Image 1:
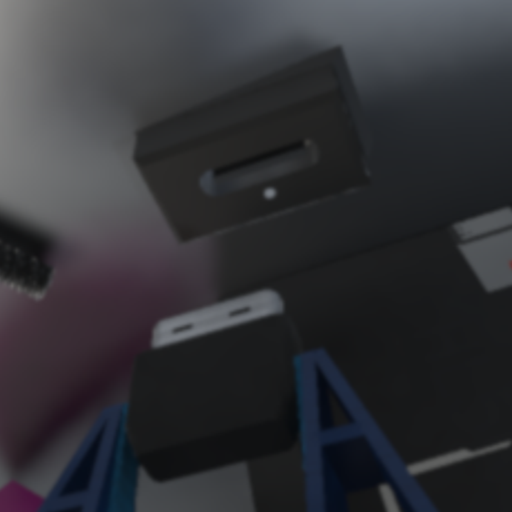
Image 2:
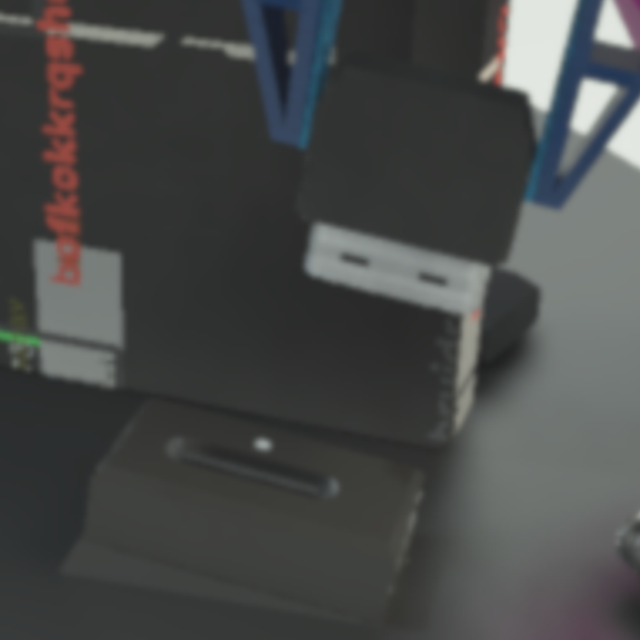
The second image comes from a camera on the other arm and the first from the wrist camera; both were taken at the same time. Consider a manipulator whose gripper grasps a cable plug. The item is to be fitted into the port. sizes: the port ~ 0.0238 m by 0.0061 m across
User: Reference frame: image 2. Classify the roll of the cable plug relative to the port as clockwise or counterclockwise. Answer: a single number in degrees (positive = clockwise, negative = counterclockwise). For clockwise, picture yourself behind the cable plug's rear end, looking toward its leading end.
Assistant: 0.0

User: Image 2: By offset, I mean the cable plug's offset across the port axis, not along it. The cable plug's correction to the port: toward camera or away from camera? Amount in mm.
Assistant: Toward camera, 8 mm.

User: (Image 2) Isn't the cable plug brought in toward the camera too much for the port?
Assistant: No

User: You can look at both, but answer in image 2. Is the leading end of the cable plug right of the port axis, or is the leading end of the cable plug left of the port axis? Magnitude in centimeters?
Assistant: 1.3 cm right

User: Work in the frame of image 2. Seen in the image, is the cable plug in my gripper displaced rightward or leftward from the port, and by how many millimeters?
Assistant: Rightward, 13 mm

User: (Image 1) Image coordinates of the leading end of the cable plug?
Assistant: (217, 316)

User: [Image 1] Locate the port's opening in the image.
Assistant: (259, 168)

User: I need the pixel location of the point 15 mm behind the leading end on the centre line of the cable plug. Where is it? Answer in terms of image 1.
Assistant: (216, 383)

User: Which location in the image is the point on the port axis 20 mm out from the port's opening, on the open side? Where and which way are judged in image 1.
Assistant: (262, 232)

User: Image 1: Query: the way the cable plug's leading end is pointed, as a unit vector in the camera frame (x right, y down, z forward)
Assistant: [0.00, -0.55, 0.83]

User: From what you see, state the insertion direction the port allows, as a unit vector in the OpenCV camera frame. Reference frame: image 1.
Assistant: [0.00, -0.55, 0.83]

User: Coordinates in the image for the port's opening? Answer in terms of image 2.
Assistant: (251, 467)

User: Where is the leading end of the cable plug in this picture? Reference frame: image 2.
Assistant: (391, 287)

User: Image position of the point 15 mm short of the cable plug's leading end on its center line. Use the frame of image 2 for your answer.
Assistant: (415, 178)

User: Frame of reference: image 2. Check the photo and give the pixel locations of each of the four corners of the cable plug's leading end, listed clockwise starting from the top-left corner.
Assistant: (310, 257), (481, 300), (476, 318), (301, 273)

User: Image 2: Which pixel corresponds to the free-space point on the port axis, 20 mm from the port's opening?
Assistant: (275, 334)

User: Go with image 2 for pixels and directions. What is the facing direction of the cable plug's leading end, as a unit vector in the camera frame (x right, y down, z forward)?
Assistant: [-0.17, 0.85, 0.50]

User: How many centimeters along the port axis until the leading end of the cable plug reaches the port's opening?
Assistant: 2.6 cm

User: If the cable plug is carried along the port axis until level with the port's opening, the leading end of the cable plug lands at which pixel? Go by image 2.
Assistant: (355, 455)

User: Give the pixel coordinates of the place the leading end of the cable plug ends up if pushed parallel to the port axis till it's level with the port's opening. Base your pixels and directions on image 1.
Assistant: (219, 226)
